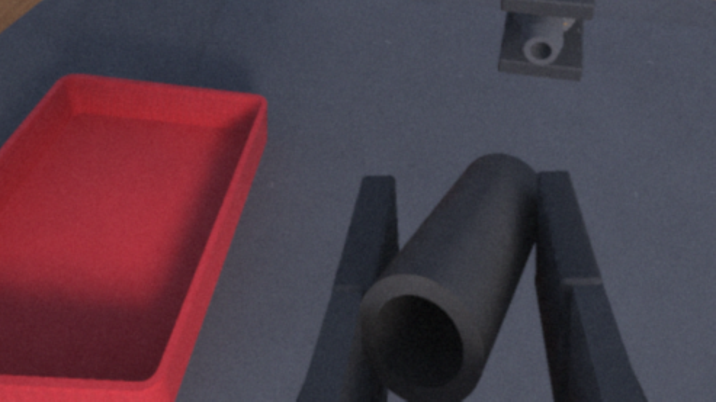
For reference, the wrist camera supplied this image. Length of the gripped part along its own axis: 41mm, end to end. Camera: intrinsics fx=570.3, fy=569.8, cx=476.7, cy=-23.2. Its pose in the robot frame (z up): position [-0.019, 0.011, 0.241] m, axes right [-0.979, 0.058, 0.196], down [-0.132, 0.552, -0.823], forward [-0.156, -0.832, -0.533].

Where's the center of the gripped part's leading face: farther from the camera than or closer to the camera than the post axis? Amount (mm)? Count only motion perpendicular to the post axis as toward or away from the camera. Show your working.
Leading end at [502, 196], post at [540, 50]
Gap along the axis ≈ 51.1 mm
Pushed straight on, it lands at [522, 43]
Its miss has a component of 5.0 px closer to the camera
Scale that way ≈ 2.94 px/mm
Offset = 5.0 / 2.94 = 1.7 mm
Answer: 1.7 mm closer
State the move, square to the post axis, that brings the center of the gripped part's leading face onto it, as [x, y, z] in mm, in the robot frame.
[-5.2, 1.1, -0.8]
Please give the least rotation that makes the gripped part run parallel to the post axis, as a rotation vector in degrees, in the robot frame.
[-20, 4, 15]
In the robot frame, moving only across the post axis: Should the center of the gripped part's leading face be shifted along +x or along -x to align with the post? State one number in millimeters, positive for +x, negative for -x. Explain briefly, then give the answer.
Move right ≈ 5.1 mm, along [-0.96, 0.20, 0.17]
Move farther from the camera ≈ 1.7 mm, along [-0.16, 0.06, -0.99]
x: 5.1 × -0.96 + 1.7 × -0.16 = -5.2 mm
Answer: -5.2
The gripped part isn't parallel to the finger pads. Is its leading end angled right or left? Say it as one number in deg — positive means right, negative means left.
19
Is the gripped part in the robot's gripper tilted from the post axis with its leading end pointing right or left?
Right
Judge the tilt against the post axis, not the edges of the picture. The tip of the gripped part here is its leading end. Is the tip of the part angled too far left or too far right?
Too far right
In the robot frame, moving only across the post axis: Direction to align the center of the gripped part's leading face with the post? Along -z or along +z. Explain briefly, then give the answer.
Move right ≈ 5.1 mm, along [-0.96, 0.20, 0.17]
Move farther from the camera ≈ 1.7 mm, along [-0.16, 0.06, -0.99]
z: 5.1 × 0.17 + 1.7 × -0.99 = -0.8 mm
Answer: -z
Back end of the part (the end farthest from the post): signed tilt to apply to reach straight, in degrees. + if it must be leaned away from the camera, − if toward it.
23°
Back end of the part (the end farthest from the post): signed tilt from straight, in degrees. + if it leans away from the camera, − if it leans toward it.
-23°
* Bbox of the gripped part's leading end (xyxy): [460, 152, 547, 240]
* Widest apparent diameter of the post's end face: 34 px
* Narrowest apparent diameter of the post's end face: 27 px
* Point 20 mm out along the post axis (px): [536, 100]
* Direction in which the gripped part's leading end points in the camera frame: [0.31, -0.09, 0.95]
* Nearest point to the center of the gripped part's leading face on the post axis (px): [528, 206]
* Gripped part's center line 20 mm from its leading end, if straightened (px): [490, 294]
